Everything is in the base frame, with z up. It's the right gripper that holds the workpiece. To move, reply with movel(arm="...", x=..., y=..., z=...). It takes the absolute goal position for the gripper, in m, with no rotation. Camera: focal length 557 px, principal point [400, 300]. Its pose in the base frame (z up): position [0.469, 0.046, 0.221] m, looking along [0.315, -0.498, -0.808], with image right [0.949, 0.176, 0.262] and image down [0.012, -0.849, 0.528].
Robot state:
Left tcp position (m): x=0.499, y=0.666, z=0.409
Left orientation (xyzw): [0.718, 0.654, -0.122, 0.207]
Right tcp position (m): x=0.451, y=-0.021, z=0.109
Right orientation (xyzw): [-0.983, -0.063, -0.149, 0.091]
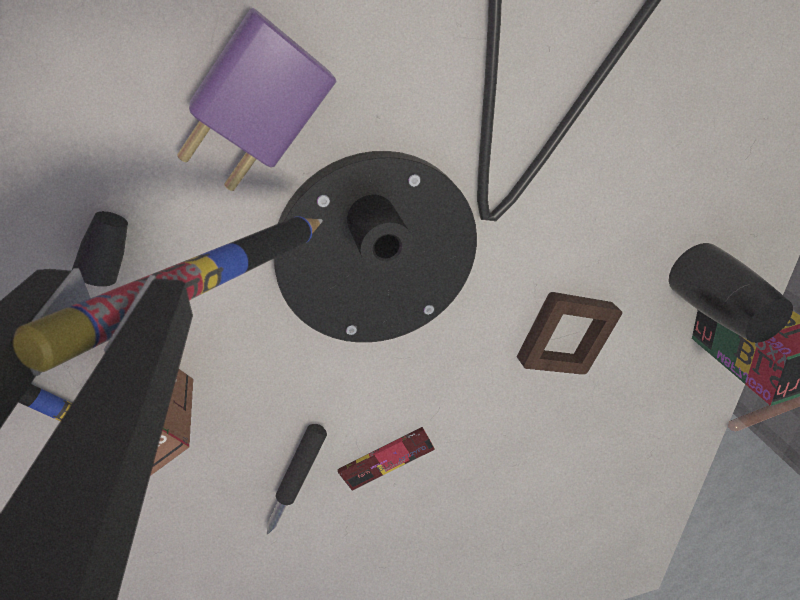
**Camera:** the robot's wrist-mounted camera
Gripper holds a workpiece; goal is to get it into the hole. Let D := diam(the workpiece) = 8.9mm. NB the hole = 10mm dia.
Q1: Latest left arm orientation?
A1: [0.718, 0.654, -0.122, 0.207]

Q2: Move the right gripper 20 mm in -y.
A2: movel(arm="right", x=0.451, y=-0.041, z=0.109)
